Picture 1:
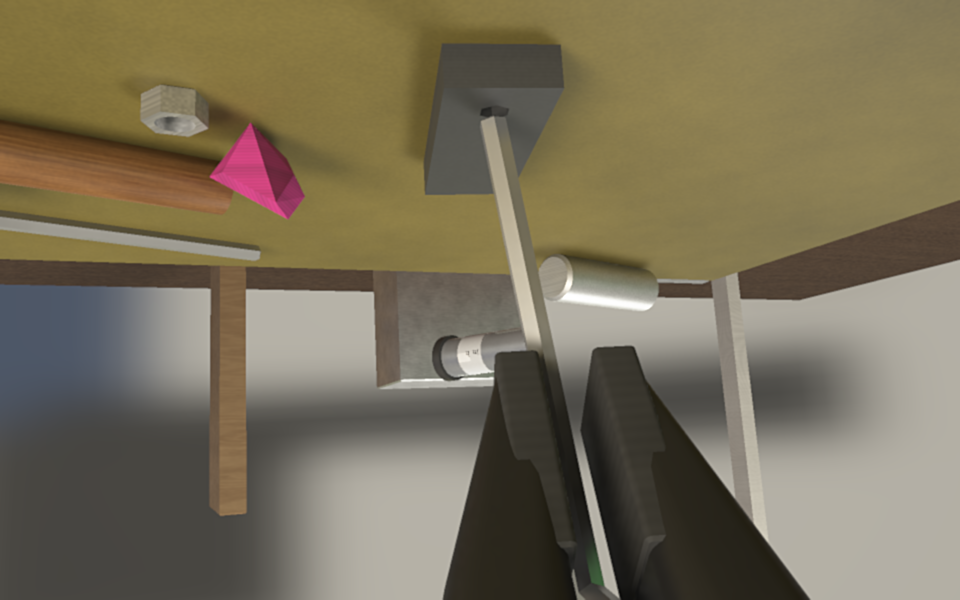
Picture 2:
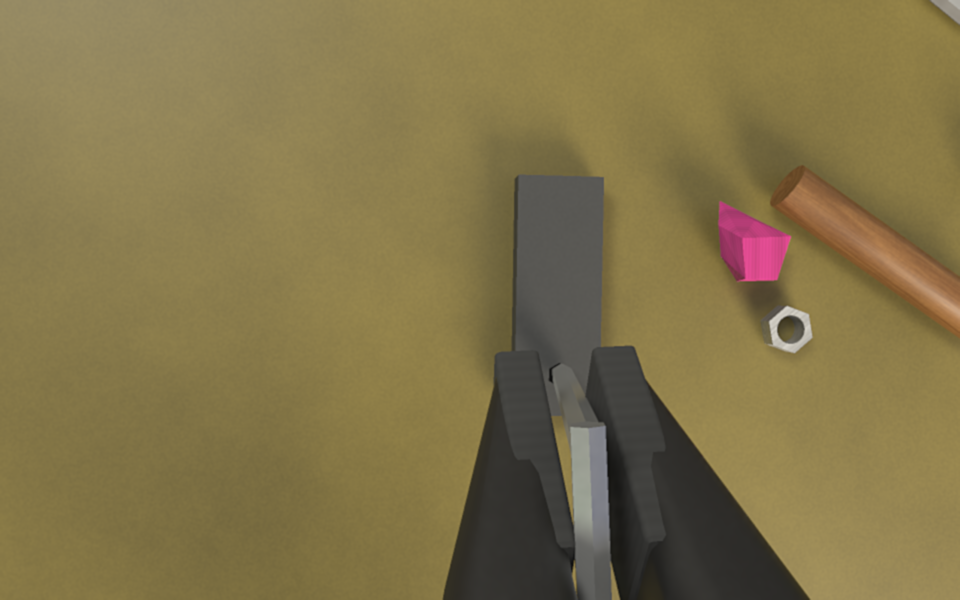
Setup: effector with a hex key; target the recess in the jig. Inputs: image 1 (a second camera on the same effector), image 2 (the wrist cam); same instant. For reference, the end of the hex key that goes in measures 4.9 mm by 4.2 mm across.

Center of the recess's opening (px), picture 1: (494, 112)
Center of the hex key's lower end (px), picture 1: (492, 120)
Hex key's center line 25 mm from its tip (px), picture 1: (521, 261)
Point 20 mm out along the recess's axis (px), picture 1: (501, 225)
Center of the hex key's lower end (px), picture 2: (562, 374)
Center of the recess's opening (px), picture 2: (559, 374)
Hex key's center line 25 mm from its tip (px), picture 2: (567, 388)
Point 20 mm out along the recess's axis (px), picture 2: (576, 386)
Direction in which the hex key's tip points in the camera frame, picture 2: [0.06, -0.02, 1.00]
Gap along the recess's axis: 1.4 mm
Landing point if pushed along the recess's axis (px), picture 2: (561, 373)
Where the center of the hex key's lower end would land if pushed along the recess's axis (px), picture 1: (491, 113)

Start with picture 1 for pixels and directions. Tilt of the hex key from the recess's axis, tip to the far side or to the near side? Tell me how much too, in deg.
1.4 degrees to the near side

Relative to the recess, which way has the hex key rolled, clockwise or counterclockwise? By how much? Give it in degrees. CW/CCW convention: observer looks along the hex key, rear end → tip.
3.3 degrees counterclockwise

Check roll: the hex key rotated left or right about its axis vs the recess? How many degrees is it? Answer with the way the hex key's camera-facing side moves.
3.3 degrees left

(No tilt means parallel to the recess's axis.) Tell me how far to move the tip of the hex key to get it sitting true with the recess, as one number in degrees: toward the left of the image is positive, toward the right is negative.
-7.9°

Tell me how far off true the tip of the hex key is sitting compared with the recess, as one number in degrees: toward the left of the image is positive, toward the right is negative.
7.9°

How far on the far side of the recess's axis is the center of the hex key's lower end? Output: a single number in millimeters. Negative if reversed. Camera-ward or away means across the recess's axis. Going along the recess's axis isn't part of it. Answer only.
+0.3

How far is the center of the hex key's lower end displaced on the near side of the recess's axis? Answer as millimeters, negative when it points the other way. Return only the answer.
-0.3
